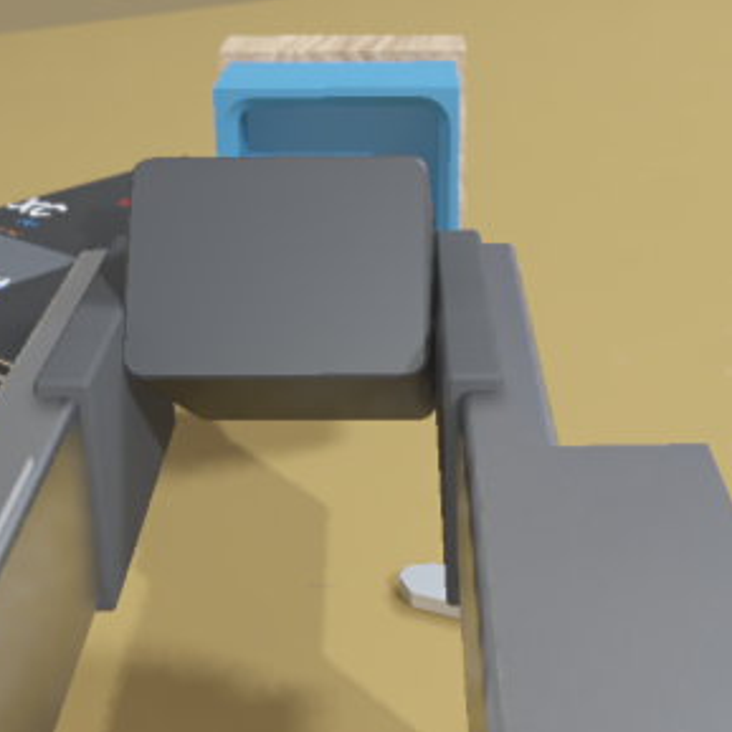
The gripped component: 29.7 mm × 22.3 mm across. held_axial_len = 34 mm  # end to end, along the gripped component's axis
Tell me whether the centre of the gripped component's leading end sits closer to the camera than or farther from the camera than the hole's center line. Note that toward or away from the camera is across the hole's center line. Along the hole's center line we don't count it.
Farther

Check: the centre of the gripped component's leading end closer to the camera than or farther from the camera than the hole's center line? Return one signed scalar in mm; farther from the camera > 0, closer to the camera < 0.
+3.8

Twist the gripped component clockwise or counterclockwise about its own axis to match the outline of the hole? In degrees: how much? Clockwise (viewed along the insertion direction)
0°

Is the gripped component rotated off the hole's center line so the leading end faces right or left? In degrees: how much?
Right, 8°

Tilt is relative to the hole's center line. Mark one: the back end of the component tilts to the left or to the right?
left

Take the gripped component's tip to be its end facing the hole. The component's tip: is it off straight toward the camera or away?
Away, by 32°.

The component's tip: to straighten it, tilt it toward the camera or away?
Toward, by 32°.
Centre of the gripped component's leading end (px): (314, 329)
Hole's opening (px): (338, 183)
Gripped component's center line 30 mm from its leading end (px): (281, 274)
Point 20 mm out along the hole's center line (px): (330, 222)
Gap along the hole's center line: 51.1 mm
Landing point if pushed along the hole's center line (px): (336, 207)
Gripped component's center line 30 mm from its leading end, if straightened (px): (294, 441)
